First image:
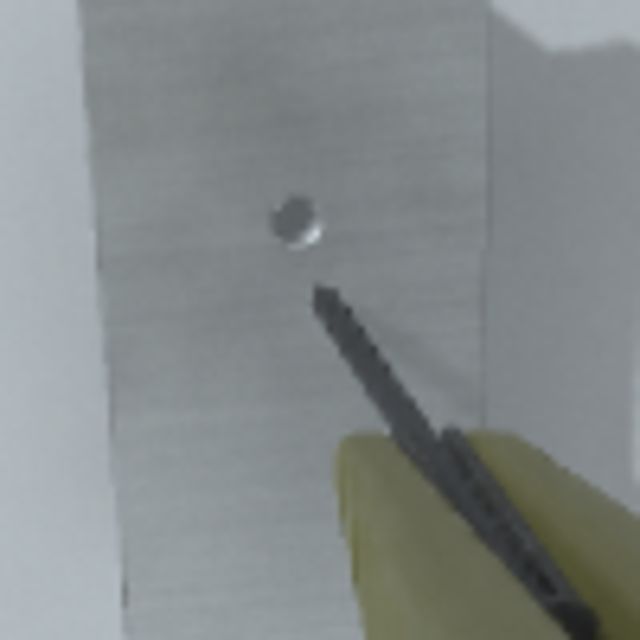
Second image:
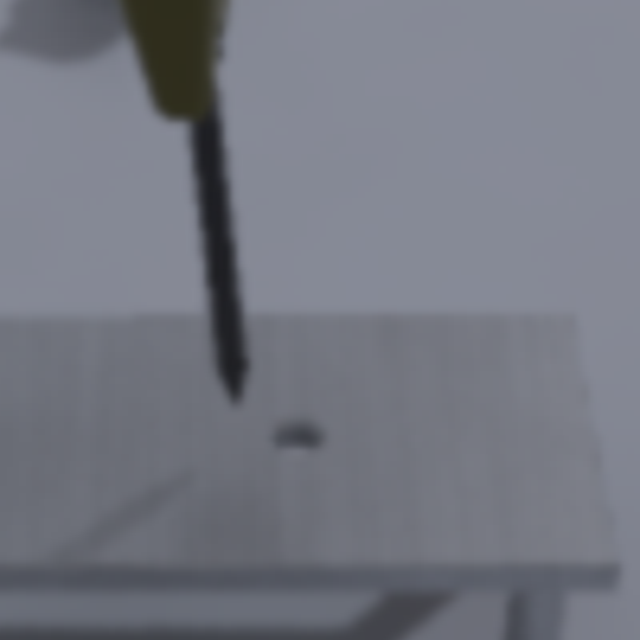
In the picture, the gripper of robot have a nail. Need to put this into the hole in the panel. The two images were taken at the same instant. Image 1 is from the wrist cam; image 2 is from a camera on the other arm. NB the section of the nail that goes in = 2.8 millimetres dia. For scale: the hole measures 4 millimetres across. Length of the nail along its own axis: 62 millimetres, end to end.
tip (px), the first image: (315, 286)
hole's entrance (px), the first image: (296, 221)
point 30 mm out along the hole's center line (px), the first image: (359, 310)
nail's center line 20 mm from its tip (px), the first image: (373, 372)
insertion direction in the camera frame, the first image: [0.02, -0.41, 0.91]
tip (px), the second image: (236, 406)
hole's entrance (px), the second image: (296, 435)
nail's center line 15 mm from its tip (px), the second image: (221, 267)
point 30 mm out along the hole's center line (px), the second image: (308, 134)
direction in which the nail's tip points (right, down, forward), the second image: [0.16, 0.69, 0.70]
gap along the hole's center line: 4 mm
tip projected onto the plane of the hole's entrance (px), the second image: (235, 442)
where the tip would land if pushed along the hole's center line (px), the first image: (308, 275)

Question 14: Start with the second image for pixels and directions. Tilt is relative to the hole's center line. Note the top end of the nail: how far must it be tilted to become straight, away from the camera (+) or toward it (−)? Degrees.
3.9°

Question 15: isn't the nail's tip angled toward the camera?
no

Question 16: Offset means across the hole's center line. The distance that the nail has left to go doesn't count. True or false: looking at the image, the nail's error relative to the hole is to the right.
False

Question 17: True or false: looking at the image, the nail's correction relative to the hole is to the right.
True

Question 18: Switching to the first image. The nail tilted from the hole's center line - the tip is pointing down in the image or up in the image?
up

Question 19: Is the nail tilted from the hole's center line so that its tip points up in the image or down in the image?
up
